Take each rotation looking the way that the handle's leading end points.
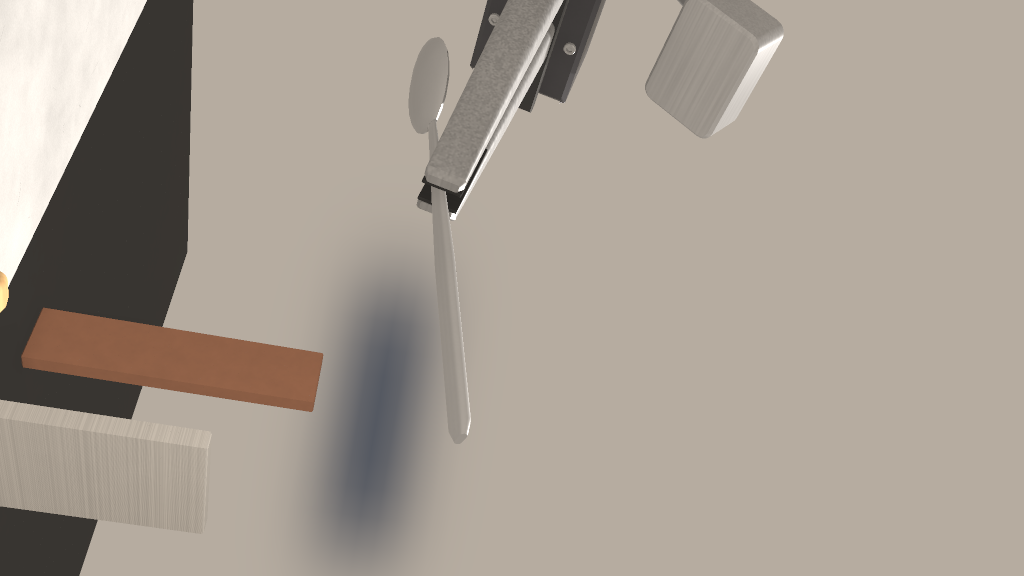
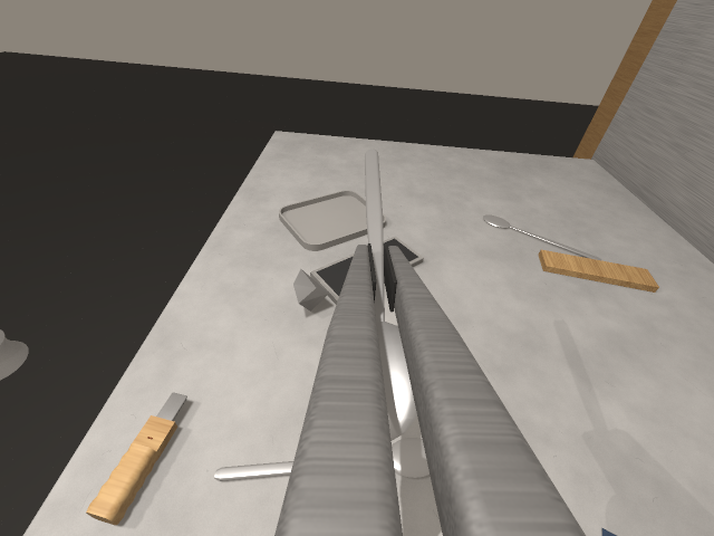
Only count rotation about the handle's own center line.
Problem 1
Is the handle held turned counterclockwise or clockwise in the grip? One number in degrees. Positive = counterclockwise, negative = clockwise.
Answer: 17
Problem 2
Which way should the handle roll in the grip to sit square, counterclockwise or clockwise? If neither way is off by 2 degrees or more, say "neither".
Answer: Clockwise
